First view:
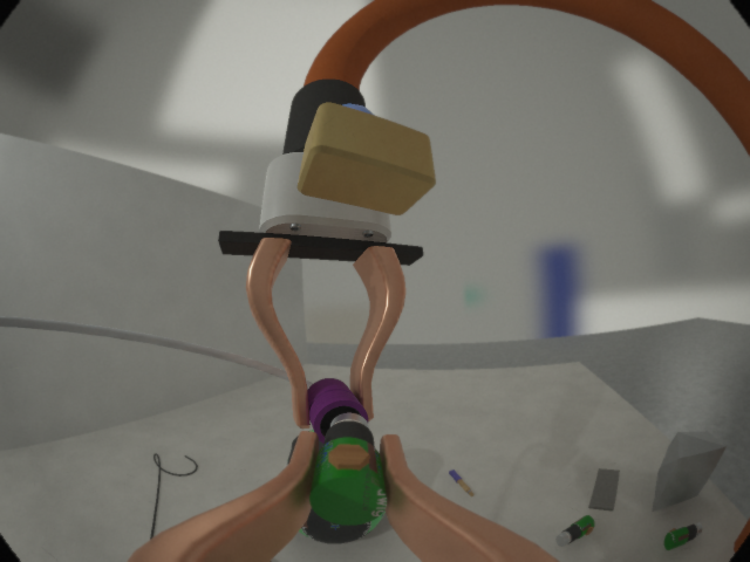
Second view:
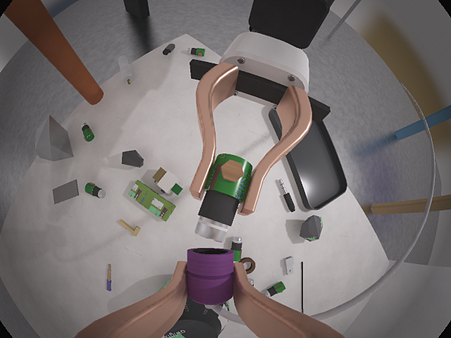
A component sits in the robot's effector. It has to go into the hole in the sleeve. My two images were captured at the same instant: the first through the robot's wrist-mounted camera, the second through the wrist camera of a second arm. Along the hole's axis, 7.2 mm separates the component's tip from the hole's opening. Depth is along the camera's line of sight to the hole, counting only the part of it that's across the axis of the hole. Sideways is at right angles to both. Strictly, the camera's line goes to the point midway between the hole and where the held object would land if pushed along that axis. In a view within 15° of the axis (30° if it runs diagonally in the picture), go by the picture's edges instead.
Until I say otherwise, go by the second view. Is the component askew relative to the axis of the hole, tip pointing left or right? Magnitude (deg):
18° left
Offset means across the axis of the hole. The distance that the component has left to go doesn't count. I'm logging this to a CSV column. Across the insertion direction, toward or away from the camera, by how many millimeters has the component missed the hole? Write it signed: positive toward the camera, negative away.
2.5
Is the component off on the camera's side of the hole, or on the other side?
the camera's side
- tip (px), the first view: [349, 428]
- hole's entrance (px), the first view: [341, 424]
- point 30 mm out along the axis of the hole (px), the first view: [368, 470]
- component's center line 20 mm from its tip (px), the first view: [348, 459]
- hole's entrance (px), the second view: [210, 251]
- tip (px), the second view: [208, 237]
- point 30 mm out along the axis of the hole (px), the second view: [211, 192]
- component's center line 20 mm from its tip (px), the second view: [222, 199]
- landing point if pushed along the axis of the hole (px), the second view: [208, 251]
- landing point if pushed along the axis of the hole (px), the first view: [344, 419]
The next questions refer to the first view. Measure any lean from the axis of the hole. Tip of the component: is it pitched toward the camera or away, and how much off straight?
Away, 9°
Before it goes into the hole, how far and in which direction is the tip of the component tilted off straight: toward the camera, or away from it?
9° away from the camera
